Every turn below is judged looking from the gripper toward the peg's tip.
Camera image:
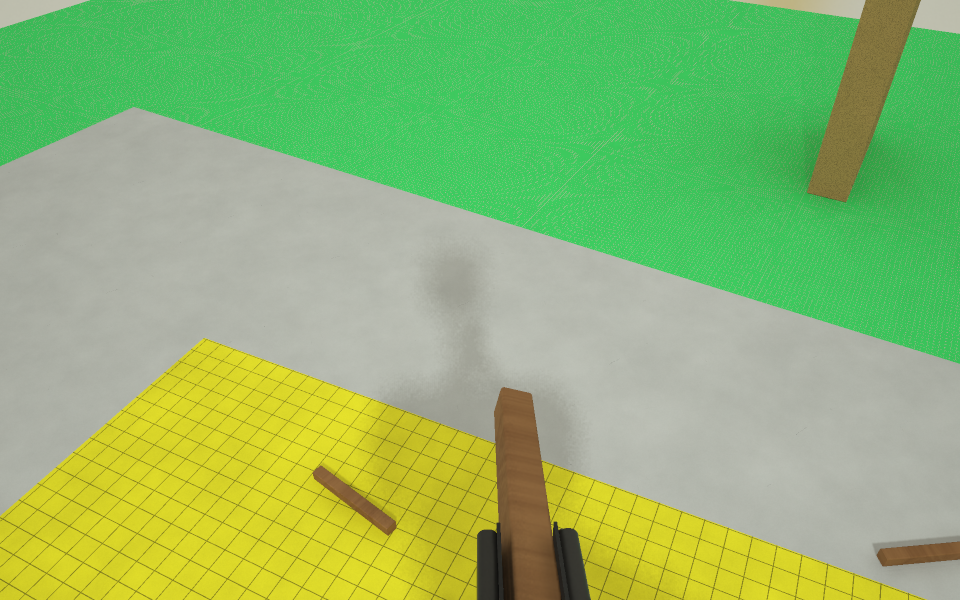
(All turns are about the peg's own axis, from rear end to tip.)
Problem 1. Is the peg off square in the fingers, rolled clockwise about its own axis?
yes

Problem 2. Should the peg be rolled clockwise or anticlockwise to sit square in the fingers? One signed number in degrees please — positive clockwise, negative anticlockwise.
-15
